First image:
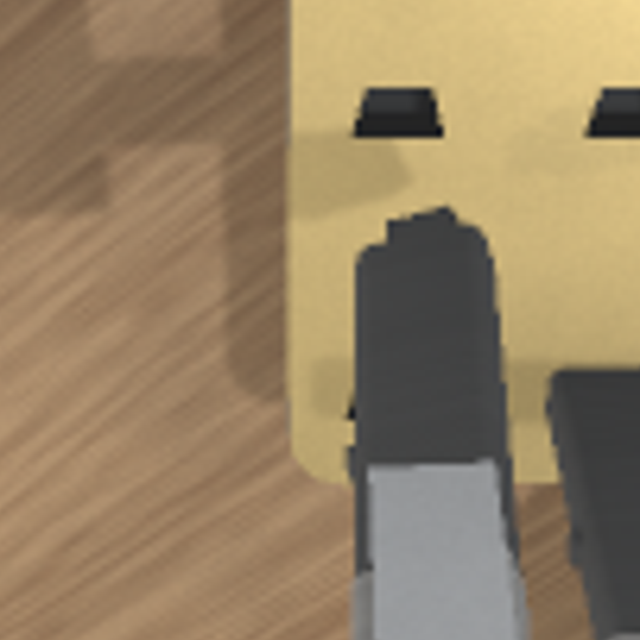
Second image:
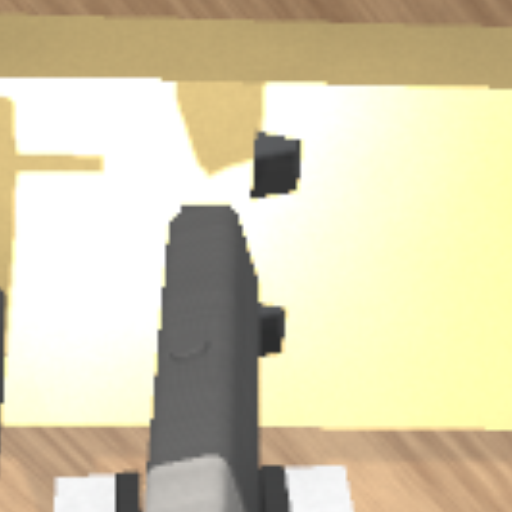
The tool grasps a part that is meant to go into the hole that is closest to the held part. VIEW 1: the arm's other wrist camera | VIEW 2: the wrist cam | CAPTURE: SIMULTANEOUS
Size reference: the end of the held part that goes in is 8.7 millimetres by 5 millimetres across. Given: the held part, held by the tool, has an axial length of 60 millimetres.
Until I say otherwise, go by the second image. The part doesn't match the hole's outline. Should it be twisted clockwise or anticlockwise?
clockwise
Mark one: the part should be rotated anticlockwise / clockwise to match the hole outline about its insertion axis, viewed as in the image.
clockwise
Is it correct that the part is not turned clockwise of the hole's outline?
Yes
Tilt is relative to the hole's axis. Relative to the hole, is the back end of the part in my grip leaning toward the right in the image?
No
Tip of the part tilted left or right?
Right
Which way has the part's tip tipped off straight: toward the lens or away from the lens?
Away from the lens, by 4°.
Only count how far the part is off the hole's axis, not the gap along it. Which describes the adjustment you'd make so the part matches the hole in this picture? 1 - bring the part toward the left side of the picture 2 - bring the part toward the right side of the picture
2
